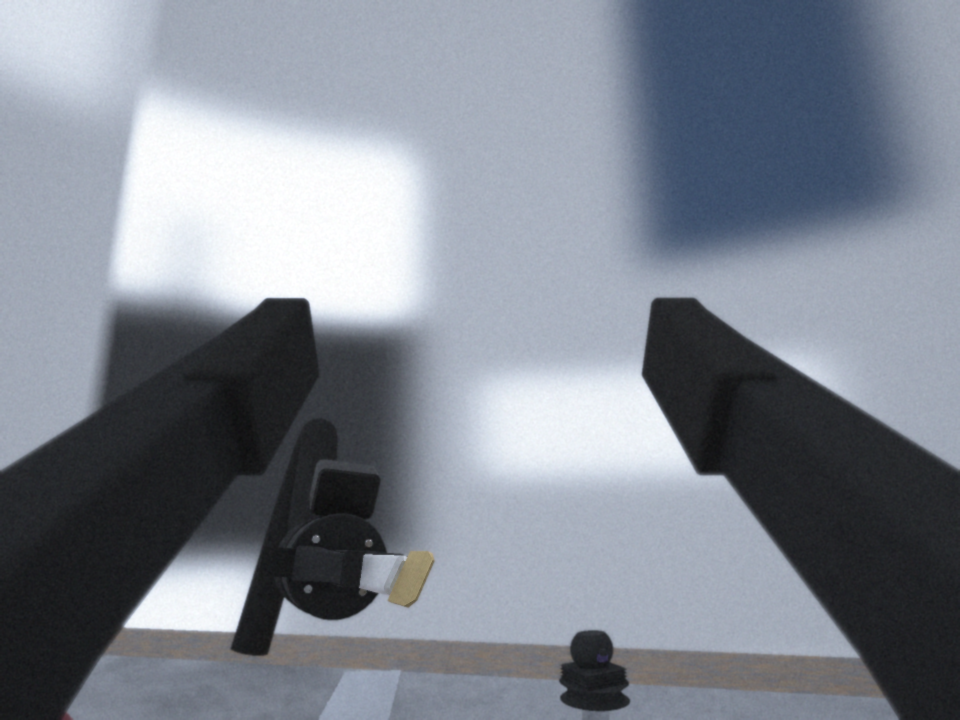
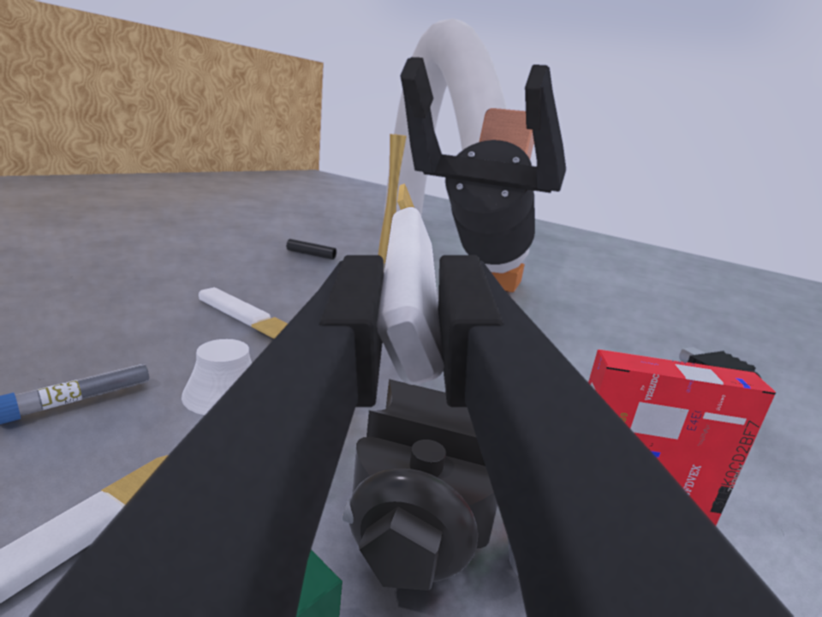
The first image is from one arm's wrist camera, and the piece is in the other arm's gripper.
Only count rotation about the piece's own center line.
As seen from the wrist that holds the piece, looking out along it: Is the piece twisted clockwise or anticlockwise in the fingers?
anticlockwise
